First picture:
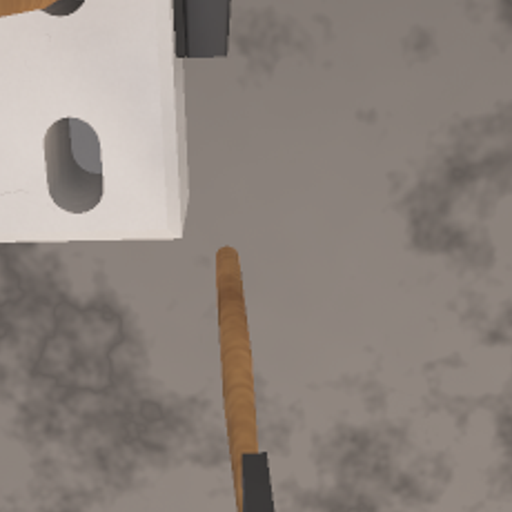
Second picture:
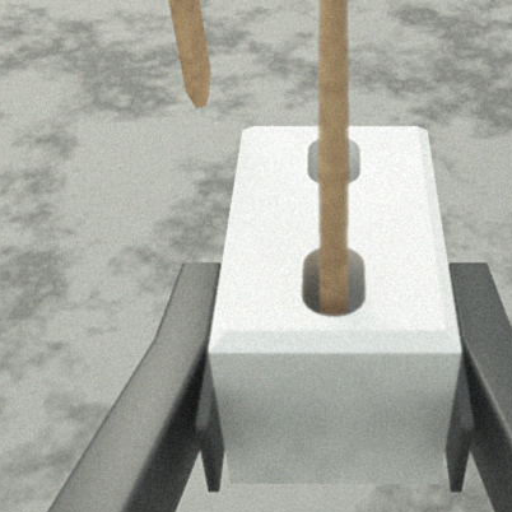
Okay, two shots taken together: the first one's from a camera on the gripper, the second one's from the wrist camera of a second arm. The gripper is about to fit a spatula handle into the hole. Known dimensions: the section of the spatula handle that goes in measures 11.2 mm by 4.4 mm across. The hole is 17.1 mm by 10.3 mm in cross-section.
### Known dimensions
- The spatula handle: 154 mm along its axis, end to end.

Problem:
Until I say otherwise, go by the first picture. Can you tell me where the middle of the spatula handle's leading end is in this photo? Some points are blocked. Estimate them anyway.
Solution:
(227, 270)
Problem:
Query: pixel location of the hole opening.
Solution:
(73, 166)
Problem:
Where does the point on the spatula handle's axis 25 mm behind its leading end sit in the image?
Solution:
(231, 312)
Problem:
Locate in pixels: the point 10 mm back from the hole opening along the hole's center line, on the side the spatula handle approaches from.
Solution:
(66, 178)
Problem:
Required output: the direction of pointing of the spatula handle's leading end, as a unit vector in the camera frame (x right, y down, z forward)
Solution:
[-0.06, -0.46, 0.88]
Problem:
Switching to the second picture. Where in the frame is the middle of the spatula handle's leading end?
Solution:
(201, 99)
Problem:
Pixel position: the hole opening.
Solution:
(333, 160)
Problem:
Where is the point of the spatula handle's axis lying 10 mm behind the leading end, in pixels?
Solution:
(193, 53)
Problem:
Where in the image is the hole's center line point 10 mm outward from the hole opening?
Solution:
(333, 113)
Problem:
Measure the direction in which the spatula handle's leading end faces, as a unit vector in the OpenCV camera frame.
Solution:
[0.04, 0.70, 0.71]
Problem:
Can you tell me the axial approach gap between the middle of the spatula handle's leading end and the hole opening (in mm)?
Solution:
1.9
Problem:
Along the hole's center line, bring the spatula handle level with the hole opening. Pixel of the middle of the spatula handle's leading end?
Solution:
(202, 107)
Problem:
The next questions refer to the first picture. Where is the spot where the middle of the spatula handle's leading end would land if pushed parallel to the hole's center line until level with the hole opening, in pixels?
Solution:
(227, 267)
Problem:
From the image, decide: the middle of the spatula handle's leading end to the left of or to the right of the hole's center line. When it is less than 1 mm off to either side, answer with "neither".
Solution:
Right
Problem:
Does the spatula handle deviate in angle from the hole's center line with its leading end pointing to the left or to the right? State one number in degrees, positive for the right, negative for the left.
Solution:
-2
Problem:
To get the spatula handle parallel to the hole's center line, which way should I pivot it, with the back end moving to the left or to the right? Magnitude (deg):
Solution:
2° left
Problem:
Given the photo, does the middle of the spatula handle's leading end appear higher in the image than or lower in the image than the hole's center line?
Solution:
Lower
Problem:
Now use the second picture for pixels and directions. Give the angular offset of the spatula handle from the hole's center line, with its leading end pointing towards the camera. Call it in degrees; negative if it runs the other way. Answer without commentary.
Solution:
0
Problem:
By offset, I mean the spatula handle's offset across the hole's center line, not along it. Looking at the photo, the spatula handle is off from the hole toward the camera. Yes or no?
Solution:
No
